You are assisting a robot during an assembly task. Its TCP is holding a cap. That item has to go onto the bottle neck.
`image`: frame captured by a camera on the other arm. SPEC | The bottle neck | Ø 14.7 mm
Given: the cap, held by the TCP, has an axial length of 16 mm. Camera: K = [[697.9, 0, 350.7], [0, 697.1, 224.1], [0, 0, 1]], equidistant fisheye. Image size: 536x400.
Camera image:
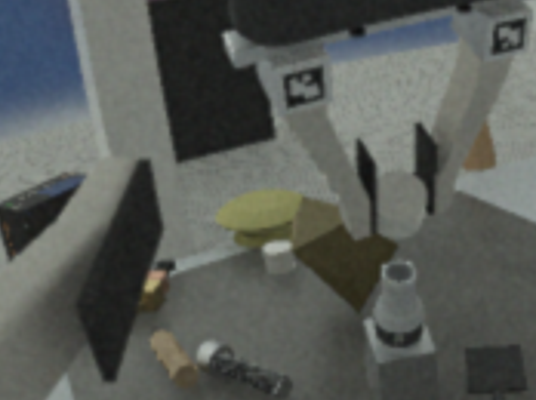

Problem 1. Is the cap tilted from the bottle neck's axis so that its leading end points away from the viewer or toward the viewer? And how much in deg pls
25° away

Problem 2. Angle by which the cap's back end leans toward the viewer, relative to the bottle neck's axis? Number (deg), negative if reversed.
25

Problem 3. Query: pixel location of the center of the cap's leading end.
[396, 214]

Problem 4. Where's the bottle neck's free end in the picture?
[399, 272]

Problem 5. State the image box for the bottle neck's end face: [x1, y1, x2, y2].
[382, 260, 416, 284]

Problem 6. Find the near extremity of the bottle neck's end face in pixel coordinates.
[399, 284]

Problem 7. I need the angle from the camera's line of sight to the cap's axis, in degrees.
26

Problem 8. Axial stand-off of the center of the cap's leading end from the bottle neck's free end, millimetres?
33.2 mm

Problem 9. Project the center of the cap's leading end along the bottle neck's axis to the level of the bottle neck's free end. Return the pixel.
[396, 274]

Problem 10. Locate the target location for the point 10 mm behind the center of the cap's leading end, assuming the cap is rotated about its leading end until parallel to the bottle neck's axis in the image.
[395, 194]
